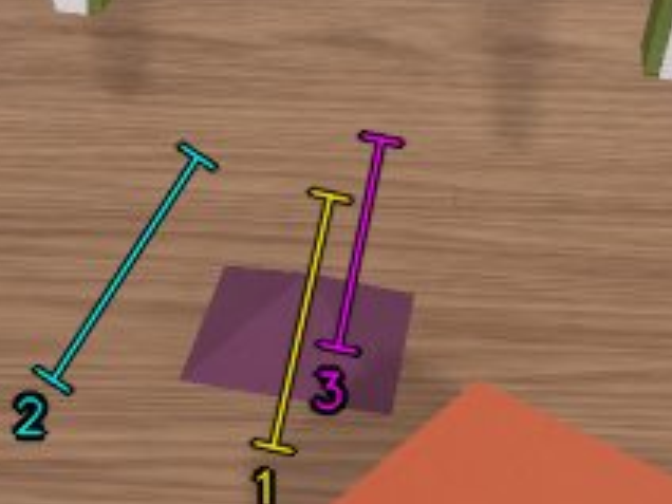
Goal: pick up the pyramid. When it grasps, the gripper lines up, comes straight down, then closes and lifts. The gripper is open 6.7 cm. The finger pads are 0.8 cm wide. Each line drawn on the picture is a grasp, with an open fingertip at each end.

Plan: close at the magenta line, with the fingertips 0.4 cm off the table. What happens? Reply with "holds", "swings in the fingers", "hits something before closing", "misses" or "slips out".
hits something before closing
